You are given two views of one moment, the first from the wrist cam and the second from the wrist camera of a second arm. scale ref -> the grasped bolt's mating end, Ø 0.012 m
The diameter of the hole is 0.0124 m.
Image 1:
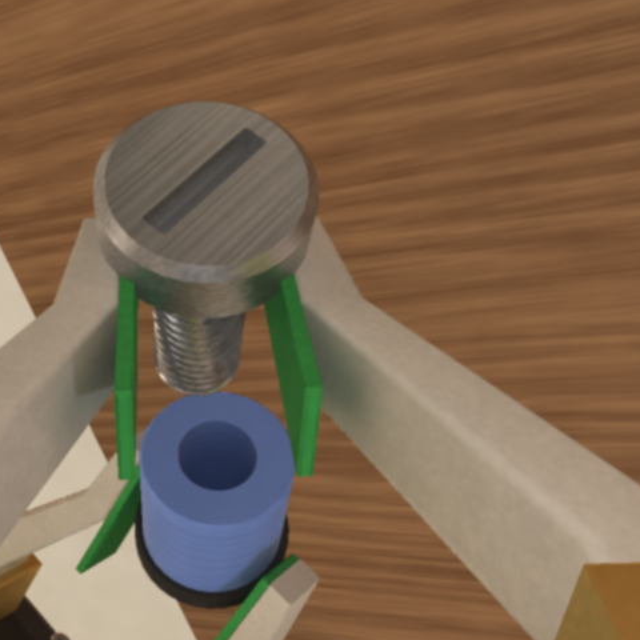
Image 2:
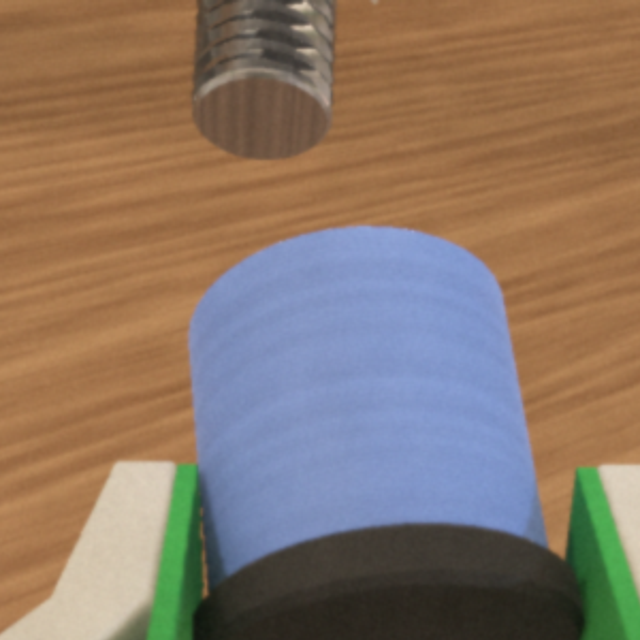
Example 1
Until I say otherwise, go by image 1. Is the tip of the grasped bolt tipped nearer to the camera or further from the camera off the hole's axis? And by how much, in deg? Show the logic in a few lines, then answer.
Tip at (196, 359)
30 mm back along its center line: (203, 240)
If it were straight, that would be at (202, 203)
The difference has a component of 33.8 px nearer to the camera
At about 6.31 px/mm, that's 33.8 / 6.31 = 5.4 mm
Its back end leans asin(5.4 / 30) = 10° that way, so its tip points further from the camera
Final answer: Further, 10 deg
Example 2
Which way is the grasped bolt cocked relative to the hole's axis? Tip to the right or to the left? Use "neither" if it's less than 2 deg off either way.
neither
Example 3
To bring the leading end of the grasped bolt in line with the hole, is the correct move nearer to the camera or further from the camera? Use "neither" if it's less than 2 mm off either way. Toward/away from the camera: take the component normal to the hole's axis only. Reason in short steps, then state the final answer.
Image 1: tip at (196, 359), hole at (217, 454)
Image 2: tip at (261, 120), hole at (346, 327)
Let g be the gap along the axis, d the offset away from image 1's camera, and s the offset to the right in image 1
s ≈ -3.9 mm
In image 1 it looks 12.8 mm out along the axis: 0.5 g + 0.86 d + 0.02 s = 12.8
In image 2 it looks 17.5 mm out along the axis: 0.82 g - 0.39 d - 0.43 s = 17.5
Solving: g = 20.7 mm, d = 2.9 mm
Final answer: Nearer
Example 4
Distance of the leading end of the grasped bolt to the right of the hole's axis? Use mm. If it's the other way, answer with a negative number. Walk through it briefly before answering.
Tip at (196, 359), hole at (217, 454)
Gap along the axis ≈ 20.8 mm
Pushed straight in, it lands at (193, 437)
Its miss has a component of 24.9 px to the left
Scale that way ≈ 6.39 px/mm
Offset = 24.9 / 6.39 = 3.9 mm
Final answer: -3.9
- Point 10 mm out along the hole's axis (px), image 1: (220, 420)
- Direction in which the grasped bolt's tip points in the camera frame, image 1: [-0.01, 0.50, 0.86]
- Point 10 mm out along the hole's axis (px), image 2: (332, 224)
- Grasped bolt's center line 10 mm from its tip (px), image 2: (266, 19)
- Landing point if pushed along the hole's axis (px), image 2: (283, 328)
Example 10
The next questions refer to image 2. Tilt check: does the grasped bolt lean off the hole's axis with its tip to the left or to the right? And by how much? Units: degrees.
Left, 8 deg
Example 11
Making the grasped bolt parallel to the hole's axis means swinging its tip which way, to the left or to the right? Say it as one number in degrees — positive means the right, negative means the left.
+8
